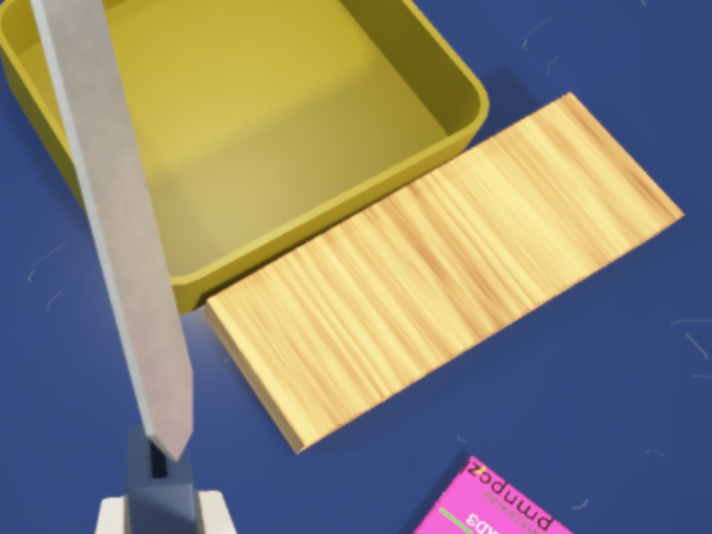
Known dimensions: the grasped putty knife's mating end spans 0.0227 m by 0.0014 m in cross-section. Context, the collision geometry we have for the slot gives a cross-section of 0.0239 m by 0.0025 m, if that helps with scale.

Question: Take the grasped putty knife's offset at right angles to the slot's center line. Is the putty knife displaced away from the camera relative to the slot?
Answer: No

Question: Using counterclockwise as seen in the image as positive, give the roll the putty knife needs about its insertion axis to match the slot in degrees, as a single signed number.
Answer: 19

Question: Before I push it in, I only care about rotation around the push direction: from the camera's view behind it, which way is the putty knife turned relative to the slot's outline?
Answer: Clockwise

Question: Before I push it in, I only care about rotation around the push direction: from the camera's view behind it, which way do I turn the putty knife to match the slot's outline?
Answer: Counterclockwise

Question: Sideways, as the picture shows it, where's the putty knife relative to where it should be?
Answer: Too far right

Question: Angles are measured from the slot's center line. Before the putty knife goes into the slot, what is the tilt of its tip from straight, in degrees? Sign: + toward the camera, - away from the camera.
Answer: -7°

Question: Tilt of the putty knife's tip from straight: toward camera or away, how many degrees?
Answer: Away, 7°

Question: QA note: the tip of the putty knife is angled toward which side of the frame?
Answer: Right

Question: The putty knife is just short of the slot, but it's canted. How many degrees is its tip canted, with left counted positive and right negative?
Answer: -9°

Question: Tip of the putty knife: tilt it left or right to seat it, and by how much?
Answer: Left by 9°
